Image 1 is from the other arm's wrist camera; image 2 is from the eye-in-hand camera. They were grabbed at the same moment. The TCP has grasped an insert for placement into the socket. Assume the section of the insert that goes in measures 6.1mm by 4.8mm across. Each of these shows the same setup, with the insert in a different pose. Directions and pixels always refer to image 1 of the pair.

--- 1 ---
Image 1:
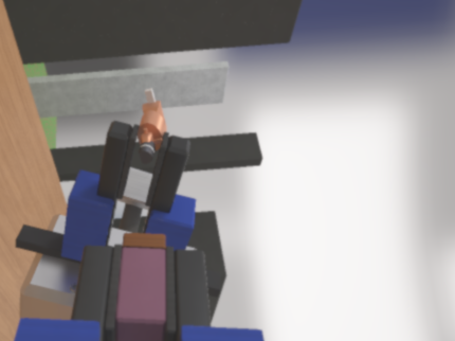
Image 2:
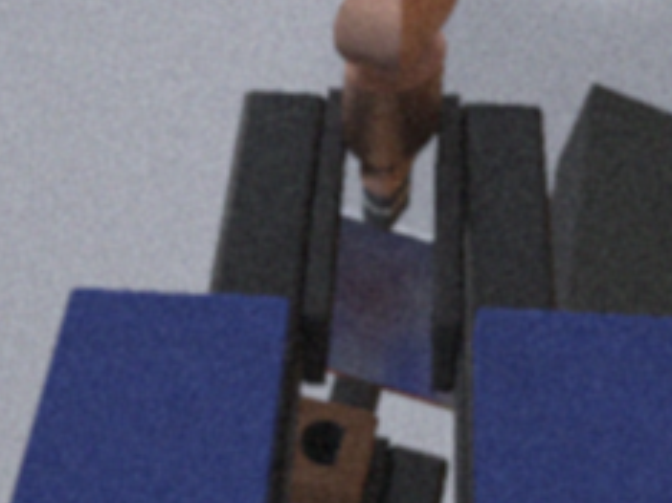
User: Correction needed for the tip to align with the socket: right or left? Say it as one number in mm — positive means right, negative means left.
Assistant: 1.3

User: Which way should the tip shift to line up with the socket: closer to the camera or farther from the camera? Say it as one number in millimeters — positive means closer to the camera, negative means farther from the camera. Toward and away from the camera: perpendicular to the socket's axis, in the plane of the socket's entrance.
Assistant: -5.5
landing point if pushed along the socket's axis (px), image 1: [140, 235]
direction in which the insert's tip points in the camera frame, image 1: [-0.15, 0.66, -0.73]
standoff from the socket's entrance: 43.7 mm

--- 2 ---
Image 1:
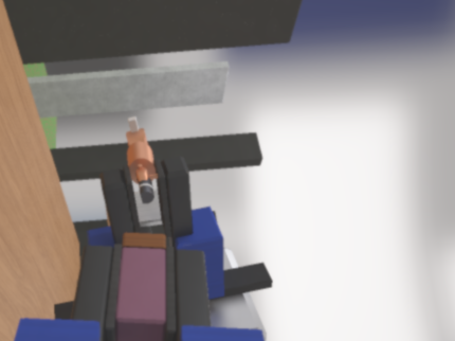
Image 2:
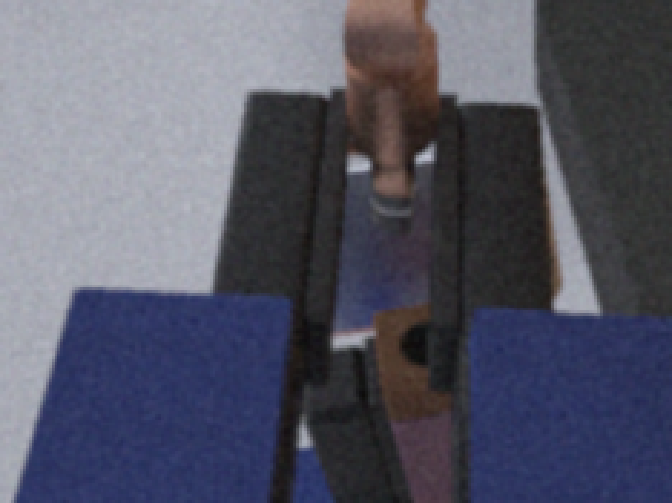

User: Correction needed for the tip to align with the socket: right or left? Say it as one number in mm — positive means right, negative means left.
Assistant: 0.1

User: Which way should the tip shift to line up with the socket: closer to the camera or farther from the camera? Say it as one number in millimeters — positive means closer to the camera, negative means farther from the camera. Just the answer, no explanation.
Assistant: -1.3
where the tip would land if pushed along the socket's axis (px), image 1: [143, 245]
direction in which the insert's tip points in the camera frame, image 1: [0.08, 0.71, -0.70]
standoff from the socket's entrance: 24.2 mm
